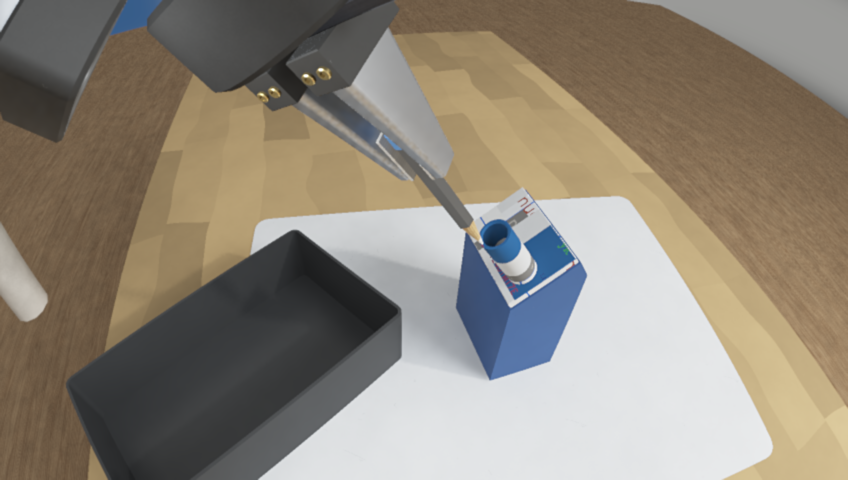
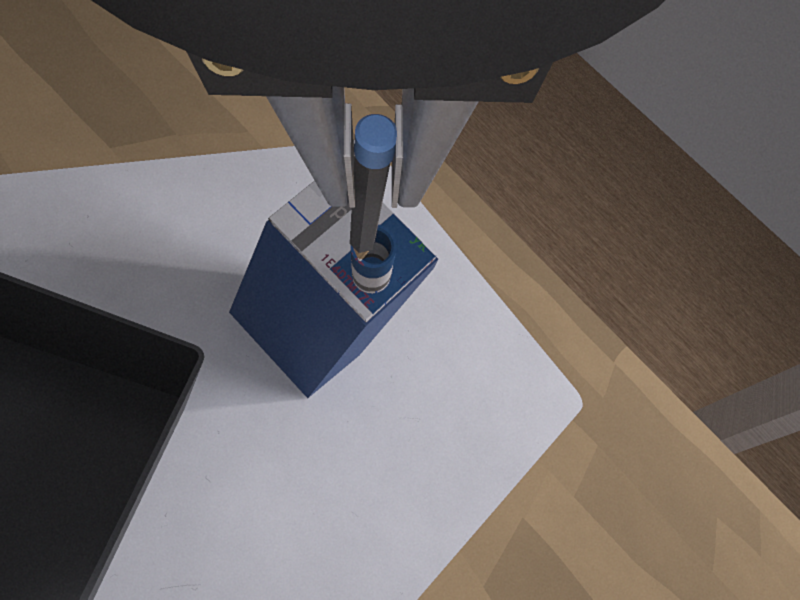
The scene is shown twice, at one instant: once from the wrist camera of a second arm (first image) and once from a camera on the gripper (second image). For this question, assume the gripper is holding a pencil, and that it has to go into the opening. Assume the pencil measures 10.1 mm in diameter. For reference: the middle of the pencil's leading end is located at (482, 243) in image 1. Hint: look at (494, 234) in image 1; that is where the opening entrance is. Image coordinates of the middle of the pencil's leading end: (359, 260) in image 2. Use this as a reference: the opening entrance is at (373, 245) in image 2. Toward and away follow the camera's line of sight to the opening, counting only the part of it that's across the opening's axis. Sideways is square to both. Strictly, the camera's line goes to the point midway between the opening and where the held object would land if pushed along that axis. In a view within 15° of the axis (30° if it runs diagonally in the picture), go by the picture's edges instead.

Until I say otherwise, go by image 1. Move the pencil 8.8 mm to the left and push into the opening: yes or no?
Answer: No. That move goes the wrong way. Shift the pencil 8.8 mm to the right. Then push it straight in.
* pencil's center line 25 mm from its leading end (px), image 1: (464, 219)
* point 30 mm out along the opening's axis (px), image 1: (471, 204)
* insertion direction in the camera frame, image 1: [0.51, 0.50, 0.70]
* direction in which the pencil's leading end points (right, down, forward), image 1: [0.47, 0.50, 0.72]
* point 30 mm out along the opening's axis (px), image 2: (375, 218)
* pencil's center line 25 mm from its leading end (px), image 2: (362, 239)
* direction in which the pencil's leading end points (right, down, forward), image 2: [-0.12, 0.23, 0.97]
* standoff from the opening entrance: 0.2 mm
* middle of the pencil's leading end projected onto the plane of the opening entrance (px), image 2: (359, 260)
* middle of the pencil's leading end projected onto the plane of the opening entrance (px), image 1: (482, 243)
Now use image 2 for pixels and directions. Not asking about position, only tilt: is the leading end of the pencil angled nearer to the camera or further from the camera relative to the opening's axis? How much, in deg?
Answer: 0°
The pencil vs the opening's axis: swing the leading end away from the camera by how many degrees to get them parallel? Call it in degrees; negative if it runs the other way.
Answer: 0
